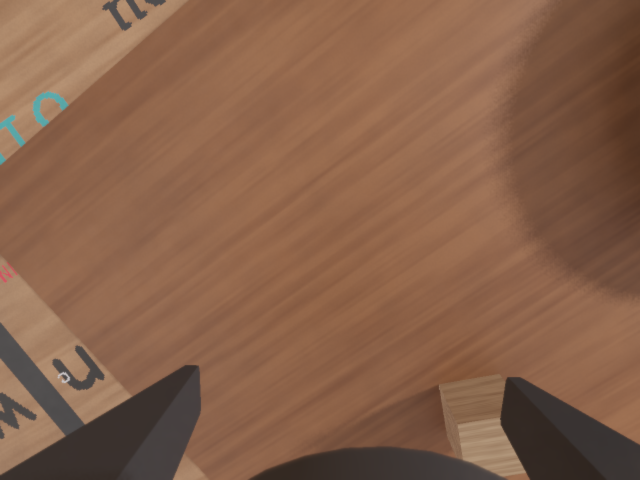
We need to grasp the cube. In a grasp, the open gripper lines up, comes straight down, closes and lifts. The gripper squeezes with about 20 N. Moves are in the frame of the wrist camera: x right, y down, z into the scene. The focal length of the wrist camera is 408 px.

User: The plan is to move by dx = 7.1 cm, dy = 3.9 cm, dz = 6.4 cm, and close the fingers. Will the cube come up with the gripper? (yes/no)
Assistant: yes

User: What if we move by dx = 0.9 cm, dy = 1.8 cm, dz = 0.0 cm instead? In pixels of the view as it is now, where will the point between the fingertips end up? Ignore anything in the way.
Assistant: [378, 451]

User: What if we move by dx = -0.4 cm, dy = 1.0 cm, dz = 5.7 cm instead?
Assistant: [332, 367]

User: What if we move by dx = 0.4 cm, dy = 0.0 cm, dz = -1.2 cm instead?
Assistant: [369, 410]

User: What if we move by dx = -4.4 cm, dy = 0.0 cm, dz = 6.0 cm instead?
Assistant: [246, 344]

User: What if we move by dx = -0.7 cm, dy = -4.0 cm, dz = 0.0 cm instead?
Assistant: [330, 265]

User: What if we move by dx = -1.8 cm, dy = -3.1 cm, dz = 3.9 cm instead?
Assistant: [299, 281]

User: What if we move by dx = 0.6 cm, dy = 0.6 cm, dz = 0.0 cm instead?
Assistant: [370, 411]
